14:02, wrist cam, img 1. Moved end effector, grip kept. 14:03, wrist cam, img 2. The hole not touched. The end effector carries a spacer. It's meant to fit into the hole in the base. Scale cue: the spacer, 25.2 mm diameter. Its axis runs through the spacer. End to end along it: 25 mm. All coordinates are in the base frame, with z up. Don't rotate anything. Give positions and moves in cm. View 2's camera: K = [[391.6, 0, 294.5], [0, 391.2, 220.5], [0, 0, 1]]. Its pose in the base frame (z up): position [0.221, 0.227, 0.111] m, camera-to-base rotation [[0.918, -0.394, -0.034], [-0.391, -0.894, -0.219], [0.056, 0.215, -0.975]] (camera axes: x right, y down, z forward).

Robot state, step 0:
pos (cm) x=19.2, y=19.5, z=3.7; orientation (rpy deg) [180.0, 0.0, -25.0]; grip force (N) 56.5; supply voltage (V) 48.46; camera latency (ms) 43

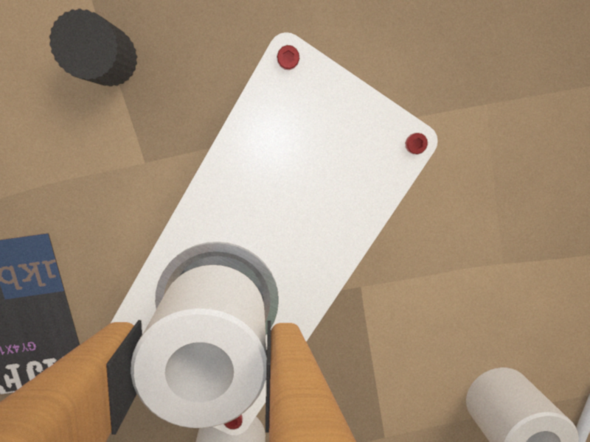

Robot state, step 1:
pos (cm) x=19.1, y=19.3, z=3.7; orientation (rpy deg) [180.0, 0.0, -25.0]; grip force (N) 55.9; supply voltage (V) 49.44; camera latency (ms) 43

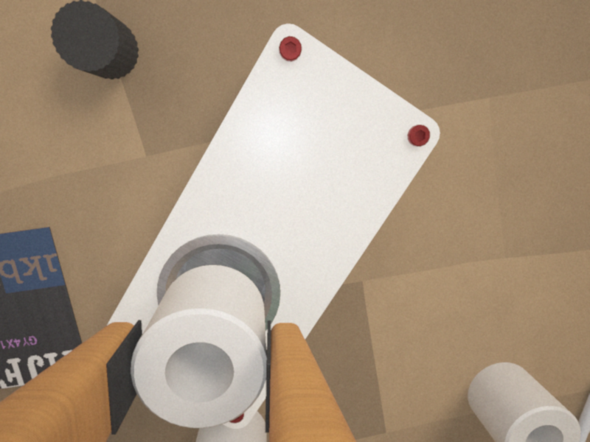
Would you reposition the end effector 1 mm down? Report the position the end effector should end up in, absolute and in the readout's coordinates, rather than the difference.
x=19.1, y=19.3, z=3.6

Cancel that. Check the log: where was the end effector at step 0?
x=19.2, y=19.5, z=3.7

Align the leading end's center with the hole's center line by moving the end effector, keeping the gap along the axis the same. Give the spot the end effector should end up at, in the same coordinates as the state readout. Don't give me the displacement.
x=19.1, y=19.3, z=3.7
